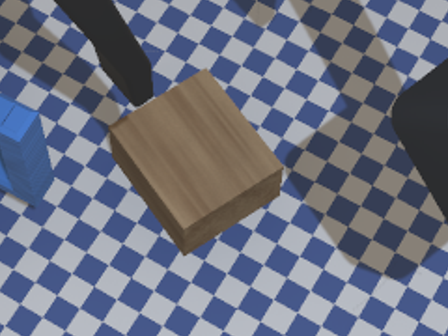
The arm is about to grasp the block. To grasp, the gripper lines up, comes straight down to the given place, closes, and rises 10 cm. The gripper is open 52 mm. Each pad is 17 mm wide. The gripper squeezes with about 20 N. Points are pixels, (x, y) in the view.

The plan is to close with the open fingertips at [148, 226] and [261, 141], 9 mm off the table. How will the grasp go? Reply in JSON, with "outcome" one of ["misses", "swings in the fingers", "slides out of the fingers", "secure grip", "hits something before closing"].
{"outcome": "secure grip"}
